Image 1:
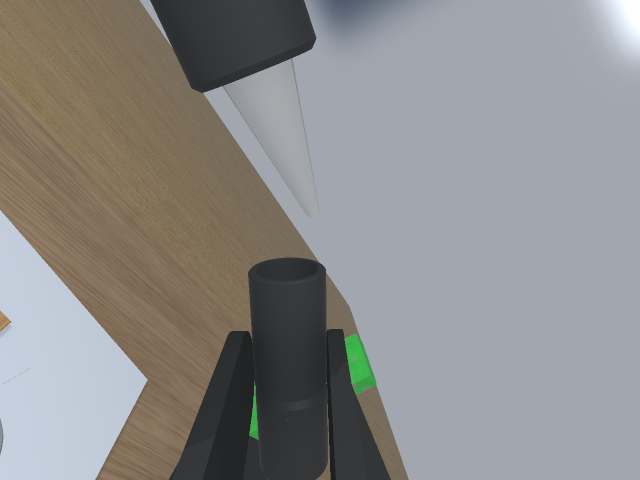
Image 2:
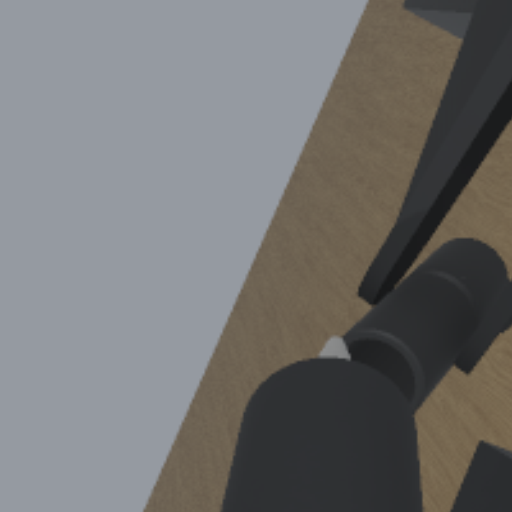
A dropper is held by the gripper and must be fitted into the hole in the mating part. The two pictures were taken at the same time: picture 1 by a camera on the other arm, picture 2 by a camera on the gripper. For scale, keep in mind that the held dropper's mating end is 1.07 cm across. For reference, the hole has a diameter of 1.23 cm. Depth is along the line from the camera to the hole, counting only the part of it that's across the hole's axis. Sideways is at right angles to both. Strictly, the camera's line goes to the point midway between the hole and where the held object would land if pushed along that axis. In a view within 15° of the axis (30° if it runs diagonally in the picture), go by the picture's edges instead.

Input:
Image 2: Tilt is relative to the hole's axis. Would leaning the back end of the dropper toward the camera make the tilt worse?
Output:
Yes
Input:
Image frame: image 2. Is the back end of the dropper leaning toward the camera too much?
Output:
Yes
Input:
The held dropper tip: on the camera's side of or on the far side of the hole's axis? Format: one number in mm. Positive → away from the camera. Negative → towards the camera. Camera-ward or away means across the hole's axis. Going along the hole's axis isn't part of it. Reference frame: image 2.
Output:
-8
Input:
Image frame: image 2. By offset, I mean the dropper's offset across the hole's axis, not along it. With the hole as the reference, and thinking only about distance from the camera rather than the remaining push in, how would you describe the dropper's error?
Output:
Closer to the camera than the target
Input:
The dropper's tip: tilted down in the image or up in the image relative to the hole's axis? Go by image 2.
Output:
Up
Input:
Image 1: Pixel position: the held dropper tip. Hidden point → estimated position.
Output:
[313, 214]
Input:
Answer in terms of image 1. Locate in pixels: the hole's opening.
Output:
[287, 268]
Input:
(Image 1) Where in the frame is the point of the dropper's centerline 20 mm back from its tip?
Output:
[265, 93]
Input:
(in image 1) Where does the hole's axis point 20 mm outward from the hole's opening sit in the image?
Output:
[283, 163]
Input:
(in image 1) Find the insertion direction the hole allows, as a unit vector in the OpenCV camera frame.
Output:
[0.01, 0.96, 0.26]
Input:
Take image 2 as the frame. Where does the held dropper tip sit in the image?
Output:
[335, 344]
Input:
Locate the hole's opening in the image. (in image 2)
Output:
[373, 379]
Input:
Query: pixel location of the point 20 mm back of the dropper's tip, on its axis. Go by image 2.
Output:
[330, 418]
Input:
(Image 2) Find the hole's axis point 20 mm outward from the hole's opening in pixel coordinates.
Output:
[314, 444]
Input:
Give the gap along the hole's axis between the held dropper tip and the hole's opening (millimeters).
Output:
12
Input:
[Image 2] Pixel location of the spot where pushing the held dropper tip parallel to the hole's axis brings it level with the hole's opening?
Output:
[372, 310]
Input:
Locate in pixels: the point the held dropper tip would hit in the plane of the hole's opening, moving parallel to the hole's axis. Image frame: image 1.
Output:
[315, 285]
